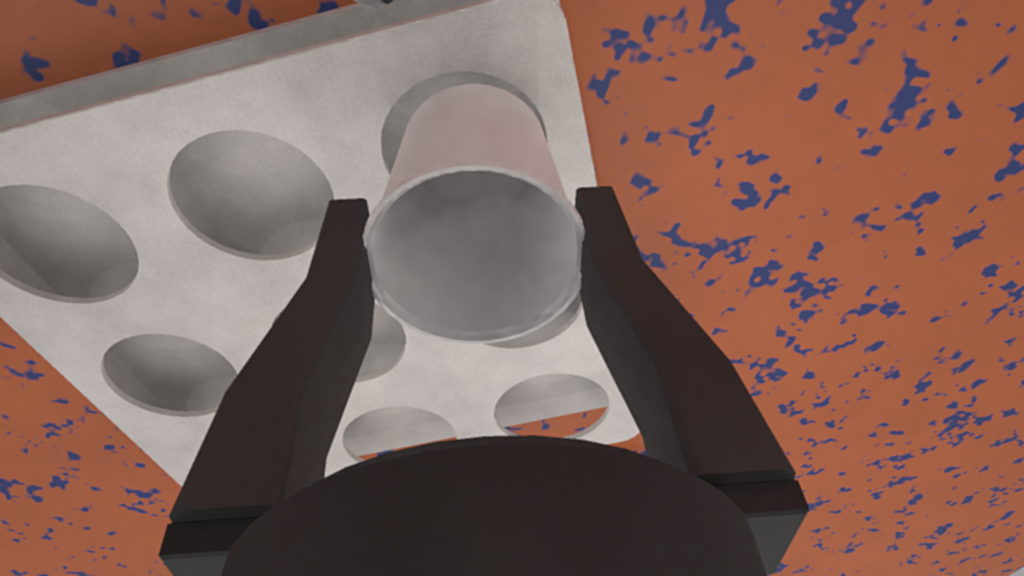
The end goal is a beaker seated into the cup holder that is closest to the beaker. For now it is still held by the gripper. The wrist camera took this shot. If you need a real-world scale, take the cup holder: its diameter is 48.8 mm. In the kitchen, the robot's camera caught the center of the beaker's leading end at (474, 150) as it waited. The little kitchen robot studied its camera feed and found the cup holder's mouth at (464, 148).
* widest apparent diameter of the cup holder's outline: 166 px
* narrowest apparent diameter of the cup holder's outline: 142 px
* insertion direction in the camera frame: [-0.07, -0.69, 0.72]
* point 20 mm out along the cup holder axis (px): (466, 188)
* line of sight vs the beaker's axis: 30°
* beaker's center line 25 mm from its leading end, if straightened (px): (478, 203)
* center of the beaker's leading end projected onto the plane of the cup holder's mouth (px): (473, 135)
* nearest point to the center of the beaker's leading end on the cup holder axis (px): (465, 162)
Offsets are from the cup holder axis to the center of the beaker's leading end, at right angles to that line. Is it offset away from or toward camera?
Toward
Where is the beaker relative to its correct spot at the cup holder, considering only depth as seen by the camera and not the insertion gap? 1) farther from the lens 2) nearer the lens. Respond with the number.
2
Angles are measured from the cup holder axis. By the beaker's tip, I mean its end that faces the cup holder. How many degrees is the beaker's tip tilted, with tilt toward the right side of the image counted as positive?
2°
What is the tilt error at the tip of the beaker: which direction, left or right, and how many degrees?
Right, 2°
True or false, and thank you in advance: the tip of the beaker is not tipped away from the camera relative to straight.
False
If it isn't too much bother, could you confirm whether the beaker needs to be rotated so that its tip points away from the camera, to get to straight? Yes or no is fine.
No
